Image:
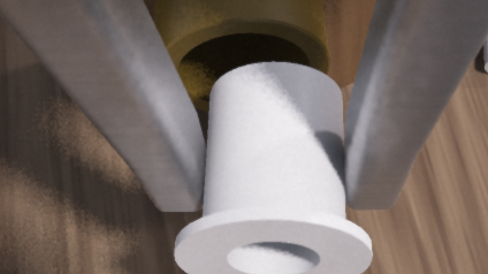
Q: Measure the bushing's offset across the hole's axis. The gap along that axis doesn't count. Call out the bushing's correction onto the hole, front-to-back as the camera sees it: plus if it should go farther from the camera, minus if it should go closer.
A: +0.6 mm
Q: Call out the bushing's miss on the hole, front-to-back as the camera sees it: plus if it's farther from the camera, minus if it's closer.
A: -0.6 mm
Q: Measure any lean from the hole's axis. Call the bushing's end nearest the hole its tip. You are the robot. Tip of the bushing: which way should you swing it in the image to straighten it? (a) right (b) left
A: b
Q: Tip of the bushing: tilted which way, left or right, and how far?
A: 5° to the right
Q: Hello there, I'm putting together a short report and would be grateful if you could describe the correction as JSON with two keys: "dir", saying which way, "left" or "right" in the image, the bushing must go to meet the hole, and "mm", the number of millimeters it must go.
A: {"dir": "left", "mm": 5.3}
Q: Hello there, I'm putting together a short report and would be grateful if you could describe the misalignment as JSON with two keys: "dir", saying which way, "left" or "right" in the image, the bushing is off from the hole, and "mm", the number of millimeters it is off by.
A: {"dir": "right", "mm": 5.3}
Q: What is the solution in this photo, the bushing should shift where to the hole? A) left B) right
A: A
